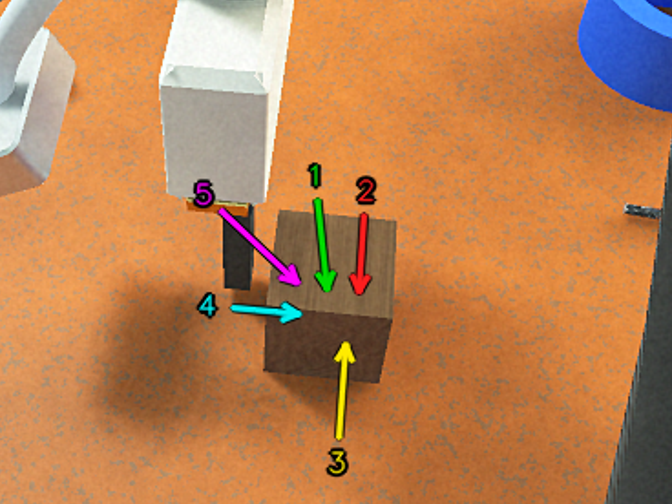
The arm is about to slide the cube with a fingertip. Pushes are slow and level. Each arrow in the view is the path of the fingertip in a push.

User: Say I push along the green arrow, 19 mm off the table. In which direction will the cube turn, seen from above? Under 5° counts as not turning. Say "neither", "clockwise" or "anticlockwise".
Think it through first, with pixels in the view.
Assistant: The push goes from (317, 200) to (327, 288).
In the view, it goes mostly down.
The center of mass is at (329, 297). Projected to the push's height, it's at (328, 306).
The push's line passes through the center of mass.
Pushing down, through the center of mass, slides it with almost no turn.
Answer: neither
